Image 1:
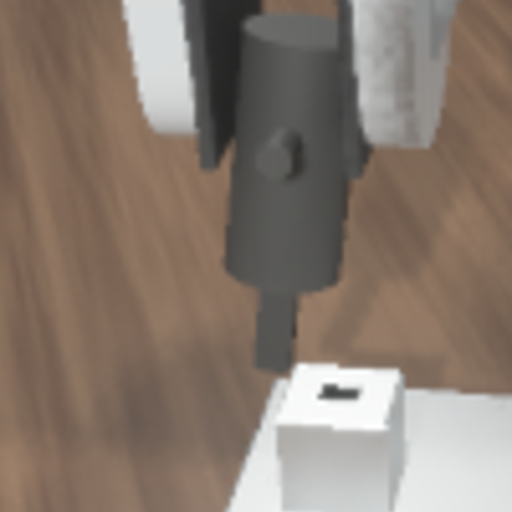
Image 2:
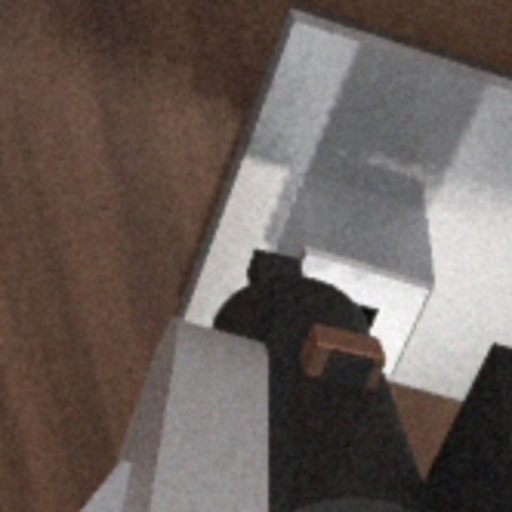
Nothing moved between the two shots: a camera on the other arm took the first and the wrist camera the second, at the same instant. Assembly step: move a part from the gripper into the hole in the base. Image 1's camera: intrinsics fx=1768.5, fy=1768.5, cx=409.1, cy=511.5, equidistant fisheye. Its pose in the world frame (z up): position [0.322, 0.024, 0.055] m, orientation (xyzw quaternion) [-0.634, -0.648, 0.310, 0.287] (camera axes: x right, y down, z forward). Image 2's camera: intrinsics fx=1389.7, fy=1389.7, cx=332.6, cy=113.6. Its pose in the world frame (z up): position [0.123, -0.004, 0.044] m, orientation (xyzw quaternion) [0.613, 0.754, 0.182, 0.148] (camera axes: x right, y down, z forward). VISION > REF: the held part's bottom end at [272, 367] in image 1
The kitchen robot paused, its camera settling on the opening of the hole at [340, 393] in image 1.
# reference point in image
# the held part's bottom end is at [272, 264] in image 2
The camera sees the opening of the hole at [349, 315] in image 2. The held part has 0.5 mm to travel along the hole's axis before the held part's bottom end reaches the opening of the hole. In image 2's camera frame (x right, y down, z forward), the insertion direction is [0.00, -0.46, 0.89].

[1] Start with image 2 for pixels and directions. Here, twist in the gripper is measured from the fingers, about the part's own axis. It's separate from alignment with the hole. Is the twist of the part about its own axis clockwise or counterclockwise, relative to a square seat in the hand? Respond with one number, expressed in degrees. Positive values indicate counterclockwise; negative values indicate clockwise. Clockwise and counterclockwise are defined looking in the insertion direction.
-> 0
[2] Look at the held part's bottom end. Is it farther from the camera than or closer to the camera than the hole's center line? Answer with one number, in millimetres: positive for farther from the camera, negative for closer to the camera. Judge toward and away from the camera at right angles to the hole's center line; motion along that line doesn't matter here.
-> -4.9
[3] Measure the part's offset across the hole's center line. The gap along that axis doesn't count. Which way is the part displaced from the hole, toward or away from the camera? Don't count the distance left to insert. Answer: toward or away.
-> toward
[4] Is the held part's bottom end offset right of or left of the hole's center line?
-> left
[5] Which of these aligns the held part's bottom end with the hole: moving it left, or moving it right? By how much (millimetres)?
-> 6.1 mm right
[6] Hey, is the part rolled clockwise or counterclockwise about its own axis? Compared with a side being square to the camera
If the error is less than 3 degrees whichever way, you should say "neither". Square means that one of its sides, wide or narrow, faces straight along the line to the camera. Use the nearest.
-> clockwise
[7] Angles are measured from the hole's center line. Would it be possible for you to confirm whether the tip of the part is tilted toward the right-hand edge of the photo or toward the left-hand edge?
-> It is tilted toward the left-hand edge.
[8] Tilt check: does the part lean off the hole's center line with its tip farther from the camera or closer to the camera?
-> farther
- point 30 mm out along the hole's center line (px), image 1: [325, 115]
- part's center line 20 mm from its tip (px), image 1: [290, 180]
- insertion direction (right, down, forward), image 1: [0.02, 0.77, 0.64]
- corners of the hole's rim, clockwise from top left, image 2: [330, 294], [380, 309], [368, 335], [319, 320]
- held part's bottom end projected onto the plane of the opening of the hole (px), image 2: [272, 260]
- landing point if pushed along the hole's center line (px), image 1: [272, 371]
